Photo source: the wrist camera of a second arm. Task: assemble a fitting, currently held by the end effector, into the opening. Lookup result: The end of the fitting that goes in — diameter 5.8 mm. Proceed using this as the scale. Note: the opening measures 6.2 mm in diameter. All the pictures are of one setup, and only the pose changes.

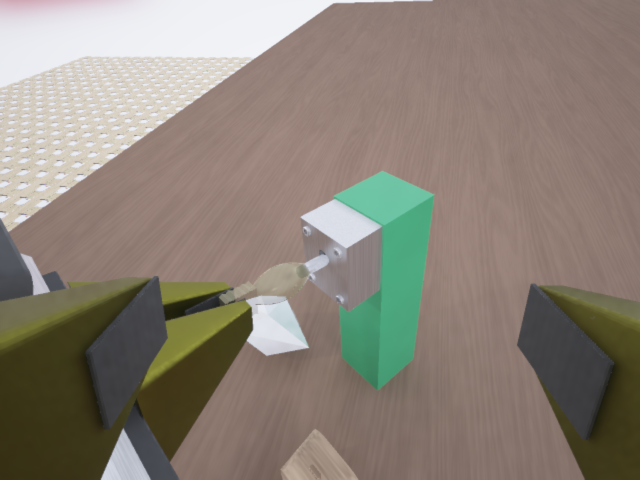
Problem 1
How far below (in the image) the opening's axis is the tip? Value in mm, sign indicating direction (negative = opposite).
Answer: 2.2
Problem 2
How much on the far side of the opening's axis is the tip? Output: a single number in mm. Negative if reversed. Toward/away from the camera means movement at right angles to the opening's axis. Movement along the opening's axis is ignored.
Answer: -1.8
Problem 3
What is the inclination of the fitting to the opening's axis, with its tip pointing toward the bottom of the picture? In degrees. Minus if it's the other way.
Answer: 3
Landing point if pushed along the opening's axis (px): (326, 258)
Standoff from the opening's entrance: 0.4 mm

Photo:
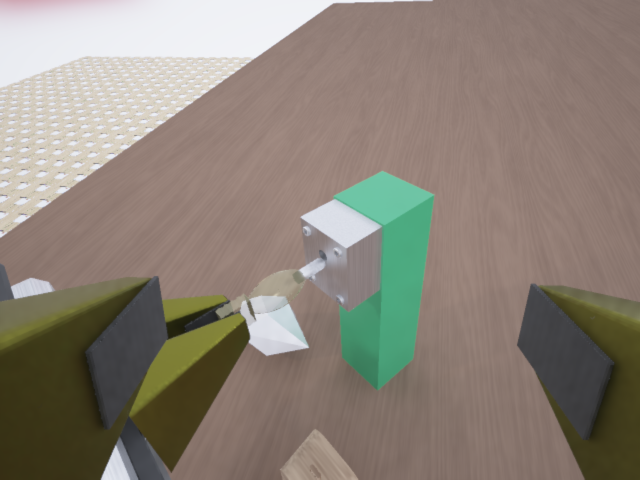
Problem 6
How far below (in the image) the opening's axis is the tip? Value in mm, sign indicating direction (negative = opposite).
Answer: 2.8
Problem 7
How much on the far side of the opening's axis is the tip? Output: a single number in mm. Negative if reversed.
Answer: 3.5
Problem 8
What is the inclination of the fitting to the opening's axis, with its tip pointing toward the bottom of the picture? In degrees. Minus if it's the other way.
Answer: -1
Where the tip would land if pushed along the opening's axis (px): (323, 261)
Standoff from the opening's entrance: 0.2 mm

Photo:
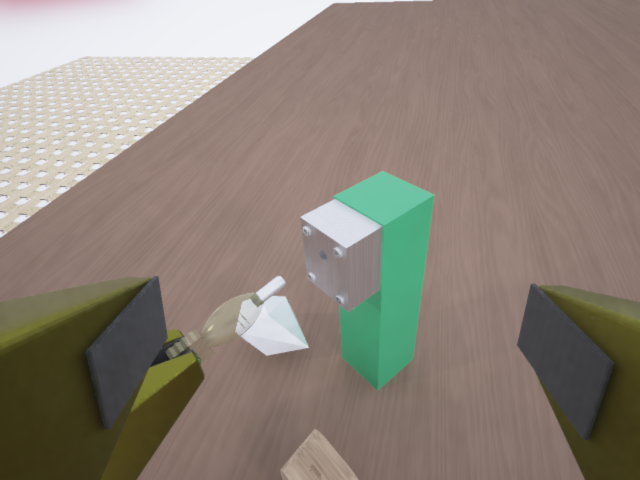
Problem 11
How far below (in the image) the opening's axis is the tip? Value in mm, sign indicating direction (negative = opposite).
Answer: 0.1
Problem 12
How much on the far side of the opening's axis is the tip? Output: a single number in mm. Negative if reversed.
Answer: 0.1
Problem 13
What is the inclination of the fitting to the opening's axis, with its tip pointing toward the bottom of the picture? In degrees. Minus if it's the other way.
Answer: -7
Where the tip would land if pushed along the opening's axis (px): (322, 255)
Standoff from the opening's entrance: 24.9 mm

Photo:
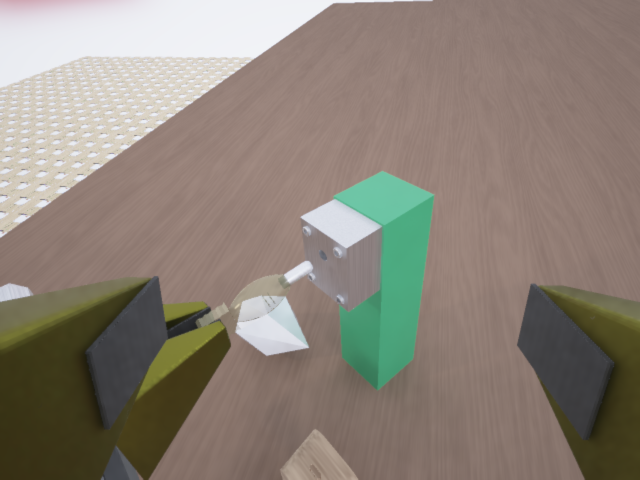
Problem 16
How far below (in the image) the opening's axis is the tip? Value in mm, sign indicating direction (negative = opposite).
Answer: 0.7
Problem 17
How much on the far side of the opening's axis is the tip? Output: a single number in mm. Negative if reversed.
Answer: -2.4
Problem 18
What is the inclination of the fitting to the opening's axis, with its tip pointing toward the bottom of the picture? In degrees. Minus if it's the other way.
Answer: -2
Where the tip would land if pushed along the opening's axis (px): (325, 255)
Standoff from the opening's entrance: 9.6 mm
